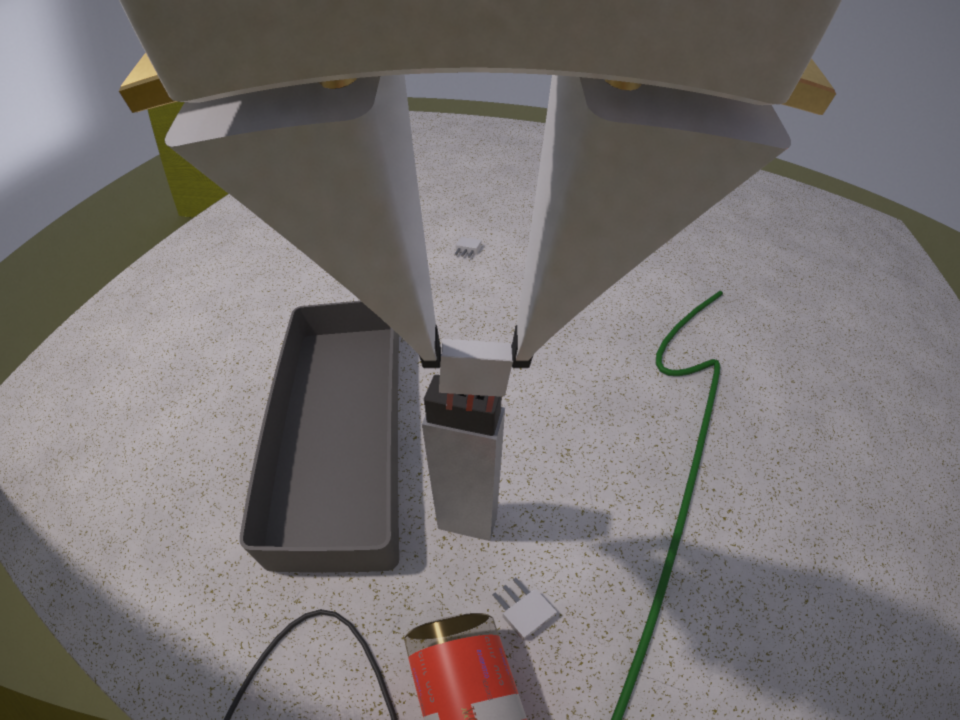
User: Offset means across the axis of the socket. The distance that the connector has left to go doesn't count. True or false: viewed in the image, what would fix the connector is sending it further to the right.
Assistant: False

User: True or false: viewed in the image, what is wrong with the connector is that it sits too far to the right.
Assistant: True

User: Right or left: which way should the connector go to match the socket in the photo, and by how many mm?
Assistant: Left, 2.2 mm

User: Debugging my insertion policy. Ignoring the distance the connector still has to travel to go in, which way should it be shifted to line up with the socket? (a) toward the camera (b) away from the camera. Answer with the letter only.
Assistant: b

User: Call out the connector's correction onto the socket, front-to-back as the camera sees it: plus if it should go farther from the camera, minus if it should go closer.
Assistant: +17.4 mm

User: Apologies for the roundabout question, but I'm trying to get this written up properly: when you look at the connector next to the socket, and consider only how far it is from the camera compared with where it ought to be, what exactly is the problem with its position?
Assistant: It's too close to the camera

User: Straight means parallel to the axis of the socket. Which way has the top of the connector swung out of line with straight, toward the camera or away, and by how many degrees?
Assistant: Toward the camera, 2°

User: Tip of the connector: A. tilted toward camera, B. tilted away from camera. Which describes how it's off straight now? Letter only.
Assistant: B

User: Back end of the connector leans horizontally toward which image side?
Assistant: Right

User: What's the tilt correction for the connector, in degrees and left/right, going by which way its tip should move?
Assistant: 6° right

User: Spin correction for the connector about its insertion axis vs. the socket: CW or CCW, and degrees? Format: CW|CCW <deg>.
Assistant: CW 15

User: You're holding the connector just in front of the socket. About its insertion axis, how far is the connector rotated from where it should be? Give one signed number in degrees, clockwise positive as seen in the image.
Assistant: -15°
